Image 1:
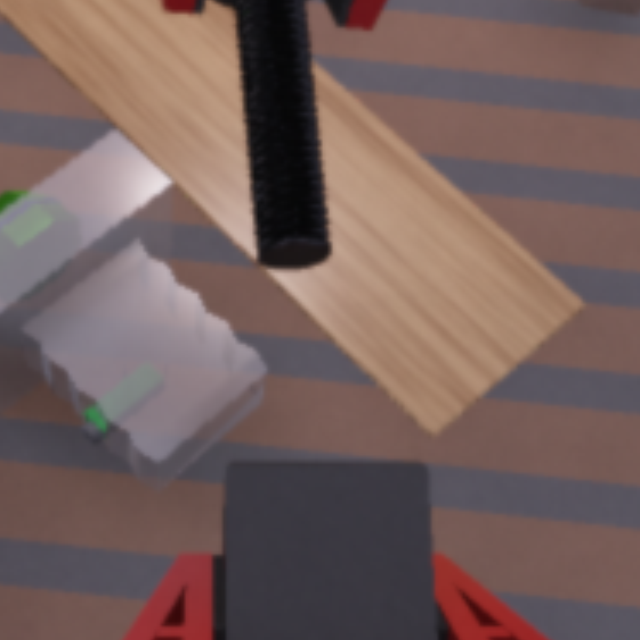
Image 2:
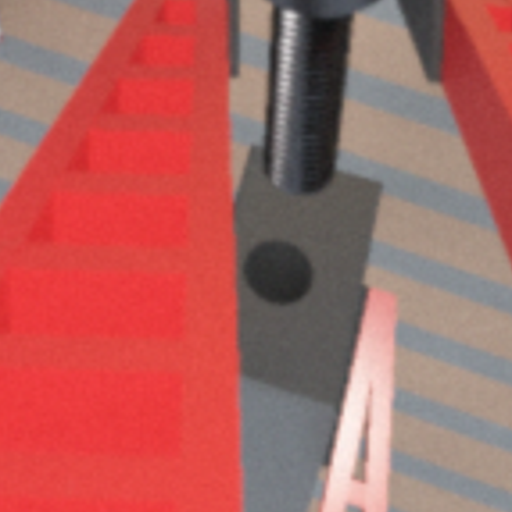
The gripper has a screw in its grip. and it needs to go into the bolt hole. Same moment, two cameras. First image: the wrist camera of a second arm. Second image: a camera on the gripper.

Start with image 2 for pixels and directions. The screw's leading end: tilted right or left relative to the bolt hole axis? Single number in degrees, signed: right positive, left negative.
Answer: 4
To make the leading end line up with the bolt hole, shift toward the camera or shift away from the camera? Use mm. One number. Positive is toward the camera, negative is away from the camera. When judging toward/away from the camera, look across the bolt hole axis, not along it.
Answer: -2
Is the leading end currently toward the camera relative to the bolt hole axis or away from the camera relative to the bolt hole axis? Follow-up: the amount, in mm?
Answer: toward, 2 mm
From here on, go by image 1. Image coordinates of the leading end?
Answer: (294, 257)
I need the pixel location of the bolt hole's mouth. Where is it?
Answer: (300, 492)
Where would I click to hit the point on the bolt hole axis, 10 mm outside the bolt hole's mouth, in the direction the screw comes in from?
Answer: (298, 413)
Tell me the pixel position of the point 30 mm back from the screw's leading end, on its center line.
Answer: (274, 49)
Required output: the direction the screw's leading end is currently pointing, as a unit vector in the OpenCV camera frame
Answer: [0.07, 0.95, -0.29]
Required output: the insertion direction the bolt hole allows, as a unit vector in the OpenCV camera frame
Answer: [0.00, 0.95, -0.30]
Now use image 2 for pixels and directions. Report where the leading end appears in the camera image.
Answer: (299, 165)
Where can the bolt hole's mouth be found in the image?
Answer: (278, 271)
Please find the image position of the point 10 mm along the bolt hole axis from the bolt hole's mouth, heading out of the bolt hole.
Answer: (286, 235)
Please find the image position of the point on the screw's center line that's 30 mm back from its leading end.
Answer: (311, 19)
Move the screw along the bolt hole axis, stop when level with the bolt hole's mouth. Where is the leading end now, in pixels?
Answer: (274, 282)
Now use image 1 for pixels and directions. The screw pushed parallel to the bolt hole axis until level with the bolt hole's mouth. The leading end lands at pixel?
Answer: (299, 489)
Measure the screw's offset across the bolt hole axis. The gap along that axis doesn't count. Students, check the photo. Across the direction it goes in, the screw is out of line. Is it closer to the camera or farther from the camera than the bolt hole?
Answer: Closer
